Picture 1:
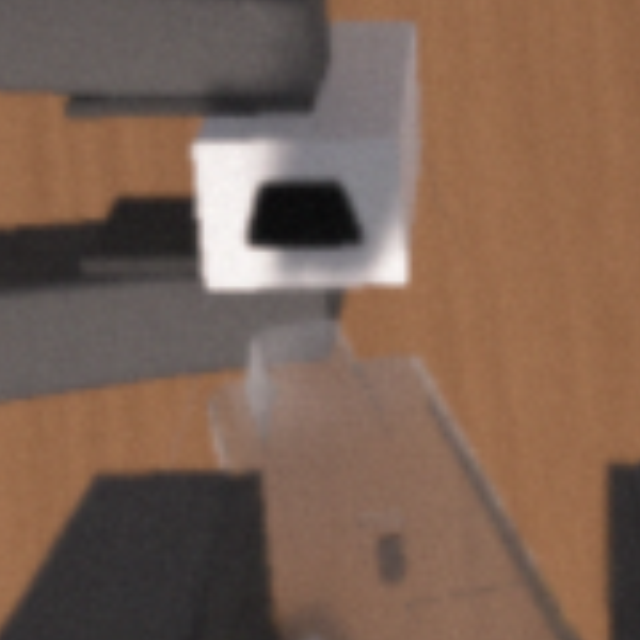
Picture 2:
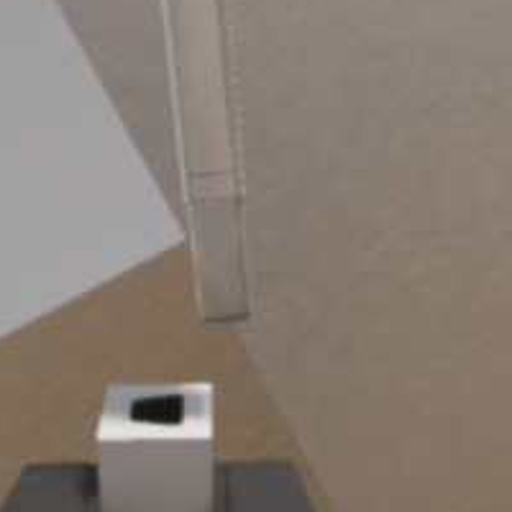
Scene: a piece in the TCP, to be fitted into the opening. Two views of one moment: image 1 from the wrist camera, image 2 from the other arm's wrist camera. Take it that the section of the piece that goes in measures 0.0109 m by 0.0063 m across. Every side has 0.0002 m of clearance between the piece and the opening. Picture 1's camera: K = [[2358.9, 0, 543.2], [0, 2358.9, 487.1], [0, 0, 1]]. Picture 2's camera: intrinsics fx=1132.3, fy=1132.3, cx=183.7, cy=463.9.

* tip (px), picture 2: (225, 318)
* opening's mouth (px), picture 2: (157, 410)
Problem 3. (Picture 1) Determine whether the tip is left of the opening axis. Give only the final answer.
no
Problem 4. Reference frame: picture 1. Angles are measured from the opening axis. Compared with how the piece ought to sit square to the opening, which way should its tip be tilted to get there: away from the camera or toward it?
Toward it
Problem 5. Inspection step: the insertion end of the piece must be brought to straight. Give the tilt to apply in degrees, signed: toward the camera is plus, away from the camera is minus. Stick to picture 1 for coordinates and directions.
8°
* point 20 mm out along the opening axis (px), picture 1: (283, 292)
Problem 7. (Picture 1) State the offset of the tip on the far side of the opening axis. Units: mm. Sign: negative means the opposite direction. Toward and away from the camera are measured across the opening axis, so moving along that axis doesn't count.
+8.8
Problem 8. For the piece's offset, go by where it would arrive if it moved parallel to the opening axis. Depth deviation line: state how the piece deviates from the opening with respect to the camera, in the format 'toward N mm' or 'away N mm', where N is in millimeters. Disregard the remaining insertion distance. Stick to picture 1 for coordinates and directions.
away 8.8 mm
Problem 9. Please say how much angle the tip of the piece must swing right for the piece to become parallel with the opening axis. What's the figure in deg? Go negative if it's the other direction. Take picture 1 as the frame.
+10
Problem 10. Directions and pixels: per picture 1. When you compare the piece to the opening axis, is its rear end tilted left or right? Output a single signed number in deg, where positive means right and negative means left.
+10
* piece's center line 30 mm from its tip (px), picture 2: (200, 75)
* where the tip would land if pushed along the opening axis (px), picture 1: (309, 304)
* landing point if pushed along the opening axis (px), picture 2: (225, 408)
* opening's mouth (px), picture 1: (301, 214)
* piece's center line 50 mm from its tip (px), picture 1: (383, 556)
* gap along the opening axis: 12.4 mm
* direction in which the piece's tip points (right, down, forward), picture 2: [0.11, 0.97, 0.21]
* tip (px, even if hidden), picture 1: (298, 354)
